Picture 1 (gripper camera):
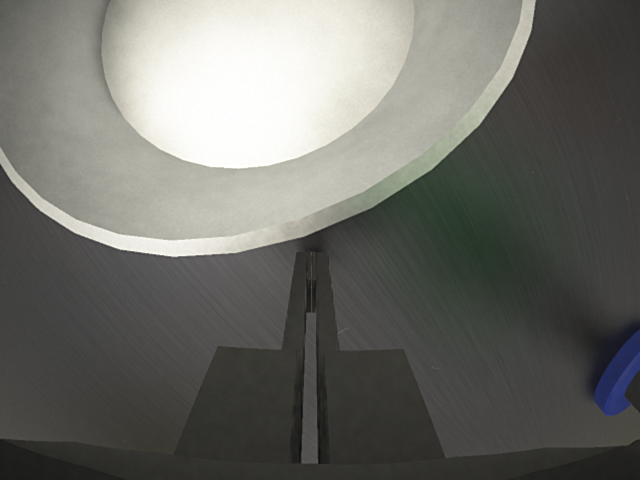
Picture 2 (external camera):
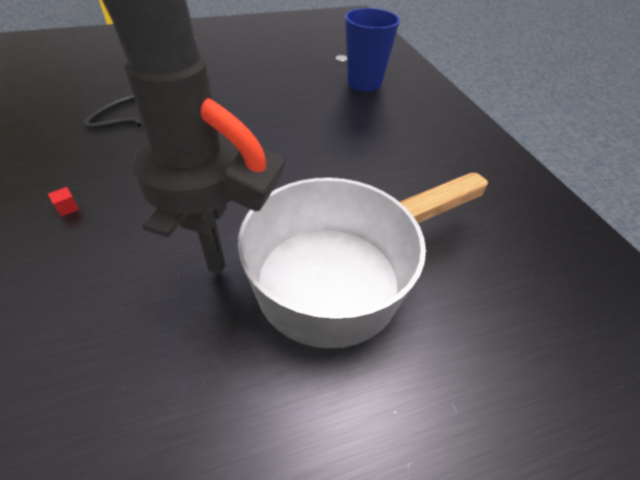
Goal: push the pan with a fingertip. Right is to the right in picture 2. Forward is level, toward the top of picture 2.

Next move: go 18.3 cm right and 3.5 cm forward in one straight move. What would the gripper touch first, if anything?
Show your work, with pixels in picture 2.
Path of the gripper's tip: (217, 268) to (396, 246)
Height above the table: 0.8 cm to 0.8 cm
After 2.4 cm, a finger hits the pan at (243, 222).
Answer: The pan
